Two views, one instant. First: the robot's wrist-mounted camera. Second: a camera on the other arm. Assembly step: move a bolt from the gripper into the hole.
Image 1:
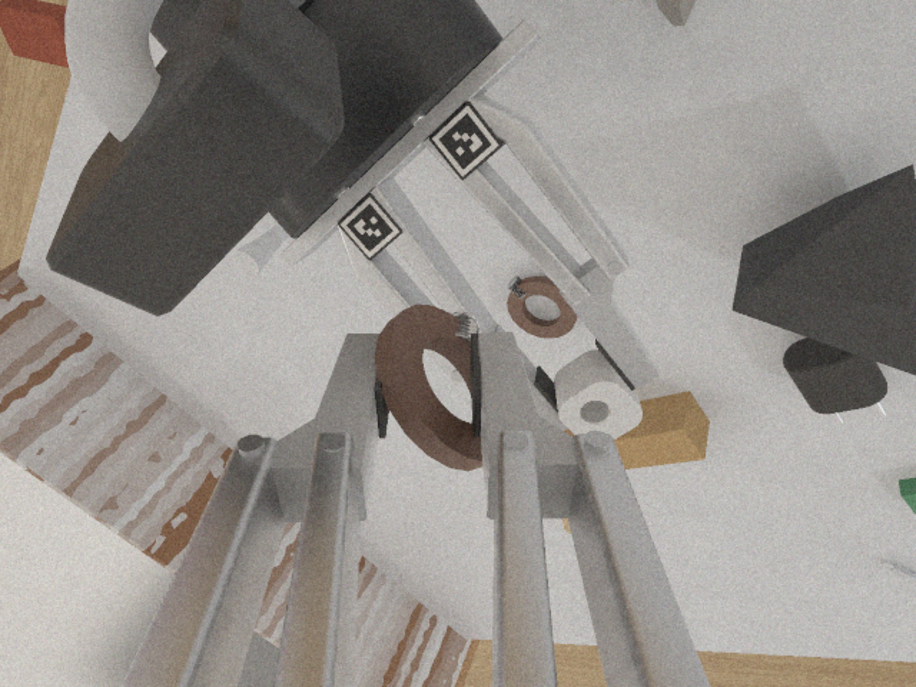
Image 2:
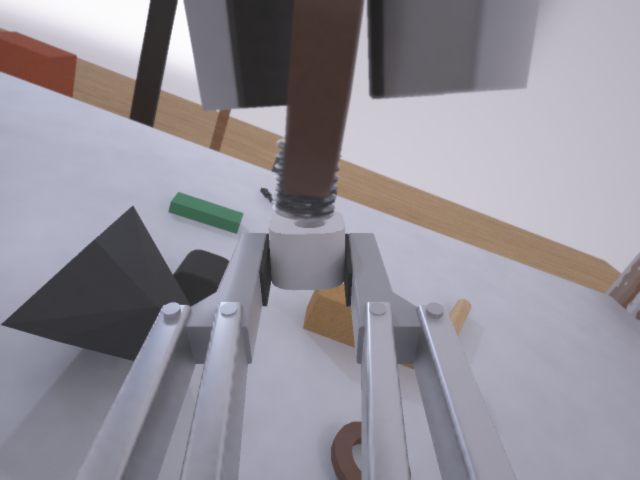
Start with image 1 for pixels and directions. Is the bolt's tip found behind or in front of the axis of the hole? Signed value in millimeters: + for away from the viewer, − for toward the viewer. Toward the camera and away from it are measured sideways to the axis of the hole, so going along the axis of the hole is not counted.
-57.1
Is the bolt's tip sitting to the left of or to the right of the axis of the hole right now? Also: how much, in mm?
left, 38.5 mm
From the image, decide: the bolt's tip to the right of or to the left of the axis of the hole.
left
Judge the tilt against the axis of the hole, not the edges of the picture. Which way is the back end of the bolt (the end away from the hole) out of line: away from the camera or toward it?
Away from the camera
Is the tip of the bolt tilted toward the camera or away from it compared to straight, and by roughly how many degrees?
Toward the camera, 5°
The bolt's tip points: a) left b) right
b
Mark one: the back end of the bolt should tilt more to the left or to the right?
right
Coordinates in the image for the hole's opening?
(594, 412)
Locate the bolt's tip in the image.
(461, 325)
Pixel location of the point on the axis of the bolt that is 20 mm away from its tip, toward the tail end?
(452, 372)
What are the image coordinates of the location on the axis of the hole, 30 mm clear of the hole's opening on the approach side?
(608, 474)
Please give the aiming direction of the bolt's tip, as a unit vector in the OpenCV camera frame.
[0.13, -0.62, 0.78]
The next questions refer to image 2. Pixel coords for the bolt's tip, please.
(303, 212)
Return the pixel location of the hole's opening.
(309, 222)
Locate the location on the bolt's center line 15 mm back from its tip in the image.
(313, 112)
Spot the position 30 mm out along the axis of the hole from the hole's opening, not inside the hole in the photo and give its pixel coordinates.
(308, 131)
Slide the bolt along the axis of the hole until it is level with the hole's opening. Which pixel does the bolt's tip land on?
(306, 347)
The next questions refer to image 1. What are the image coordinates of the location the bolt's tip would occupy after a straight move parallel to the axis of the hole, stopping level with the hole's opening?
(466, 283)
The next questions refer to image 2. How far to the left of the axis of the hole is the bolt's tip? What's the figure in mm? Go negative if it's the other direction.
+1.4
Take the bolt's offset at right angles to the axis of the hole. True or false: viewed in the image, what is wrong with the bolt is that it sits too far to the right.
False
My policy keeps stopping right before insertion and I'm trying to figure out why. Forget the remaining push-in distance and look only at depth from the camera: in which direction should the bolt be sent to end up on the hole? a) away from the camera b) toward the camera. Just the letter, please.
a
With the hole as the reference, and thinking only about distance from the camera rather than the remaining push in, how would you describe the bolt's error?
Closer to the camera than the target
